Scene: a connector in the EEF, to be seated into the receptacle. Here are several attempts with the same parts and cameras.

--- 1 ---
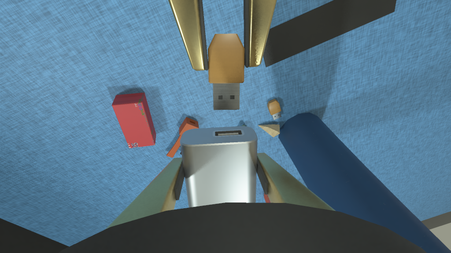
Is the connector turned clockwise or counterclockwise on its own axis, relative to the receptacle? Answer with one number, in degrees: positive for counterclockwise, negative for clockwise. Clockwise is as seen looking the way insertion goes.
-1
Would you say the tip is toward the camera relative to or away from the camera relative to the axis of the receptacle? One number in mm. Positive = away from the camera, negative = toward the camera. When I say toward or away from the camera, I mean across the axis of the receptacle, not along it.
3.9
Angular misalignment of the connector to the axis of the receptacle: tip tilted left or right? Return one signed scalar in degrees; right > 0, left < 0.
-2
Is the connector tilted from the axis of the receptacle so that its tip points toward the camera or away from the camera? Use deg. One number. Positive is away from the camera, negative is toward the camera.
-9
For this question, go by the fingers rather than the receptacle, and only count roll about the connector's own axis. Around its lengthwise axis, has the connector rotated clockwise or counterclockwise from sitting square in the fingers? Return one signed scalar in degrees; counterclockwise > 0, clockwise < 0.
0
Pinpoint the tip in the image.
(226, 109)
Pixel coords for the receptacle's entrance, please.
(228, 133)

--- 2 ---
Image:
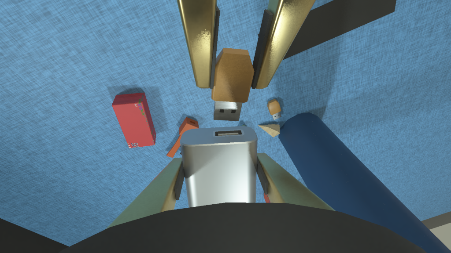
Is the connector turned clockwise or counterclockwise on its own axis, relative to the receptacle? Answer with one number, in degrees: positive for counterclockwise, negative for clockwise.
0
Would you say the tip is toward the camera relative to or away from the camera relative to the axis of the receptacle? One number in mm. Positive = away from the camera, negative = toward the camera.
4.2
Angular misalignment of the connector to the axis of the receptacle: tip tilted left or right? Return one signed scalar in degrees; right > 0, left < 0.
-8
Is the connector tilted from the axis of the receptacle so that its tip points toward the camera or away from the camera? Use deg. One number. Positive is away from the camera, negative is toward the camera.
19
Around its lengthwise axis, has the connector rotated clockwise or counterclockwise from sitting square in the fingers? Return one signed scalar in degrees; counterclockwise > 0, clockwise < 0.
-7
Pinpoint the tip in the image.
(225, 117)
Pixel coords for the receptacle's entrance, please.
(228, 133)

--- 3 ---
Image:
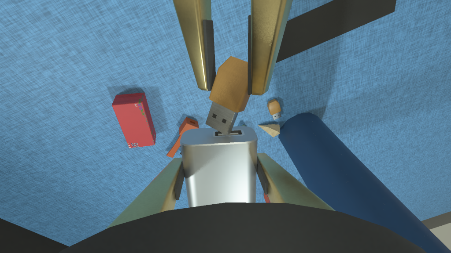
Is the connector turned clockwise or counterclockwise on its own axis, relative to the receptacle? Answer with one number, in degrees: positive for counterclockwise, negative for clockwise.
-32
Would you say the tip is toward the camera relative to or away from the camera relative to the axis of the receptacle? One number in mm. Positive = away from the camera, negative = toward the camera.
0.4
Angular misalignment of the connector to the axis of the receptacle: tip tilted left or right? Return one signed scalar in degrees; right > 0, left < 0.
-21
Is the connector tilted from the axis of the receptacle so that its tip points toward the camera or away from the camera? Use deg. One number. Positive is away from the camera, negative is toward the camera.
-1
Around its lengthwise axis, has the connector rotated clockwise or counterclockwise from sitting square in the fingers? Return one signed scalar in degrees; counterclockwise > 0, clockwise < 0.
2
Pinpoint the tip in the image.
(217, 128)
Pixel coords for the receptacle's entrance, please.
(228, 133)

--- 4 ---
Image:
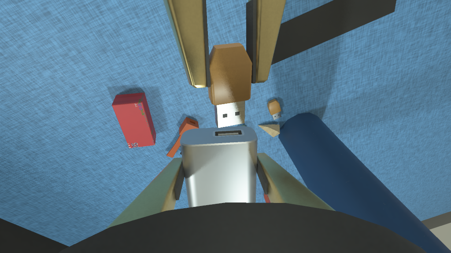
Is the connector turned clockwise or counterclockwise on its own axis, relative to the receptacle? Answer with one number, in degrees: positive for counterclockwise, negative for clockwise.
11
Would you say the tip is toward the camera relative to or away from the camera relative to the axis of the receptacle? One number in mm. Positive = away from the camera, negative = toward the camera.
-5.0
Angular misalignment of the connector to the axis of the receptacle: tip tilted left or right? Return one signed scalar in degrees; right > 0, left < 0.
0
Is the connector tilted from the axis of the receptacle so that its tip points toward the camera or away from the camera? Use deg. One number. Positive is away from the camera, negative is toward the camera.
13
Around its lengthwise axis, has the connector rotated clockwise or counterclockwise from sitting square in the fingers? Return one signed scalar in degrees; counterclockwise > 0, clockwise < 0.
-5
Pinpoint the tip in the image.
(229, 123)
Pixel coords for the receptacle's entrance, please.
(228, 133)

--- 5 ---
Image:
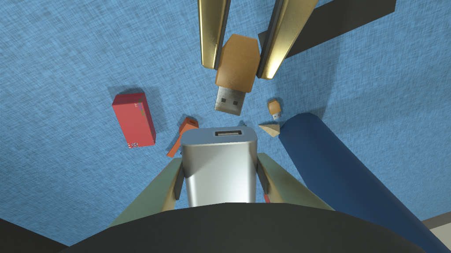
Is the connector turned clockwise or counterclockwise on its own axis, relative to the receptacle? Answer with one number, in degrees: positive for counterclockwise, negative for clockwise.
-10
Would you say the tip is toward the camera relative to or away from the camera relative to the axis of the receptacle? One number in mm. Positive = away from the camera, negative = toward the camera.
2.1
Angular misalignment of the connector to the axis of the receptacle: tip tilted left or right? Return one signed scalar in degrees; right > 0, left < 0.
-14
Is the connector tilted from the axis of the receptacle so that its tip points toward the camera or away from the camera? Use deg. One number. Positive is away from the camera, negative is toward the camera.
7
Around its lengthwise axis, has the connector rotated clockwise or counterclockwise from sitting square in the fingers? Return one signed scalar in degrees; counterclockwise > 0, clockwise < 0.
-10
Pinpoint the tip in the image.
(227, 111)
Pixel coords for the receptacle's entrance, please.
(228, 133)
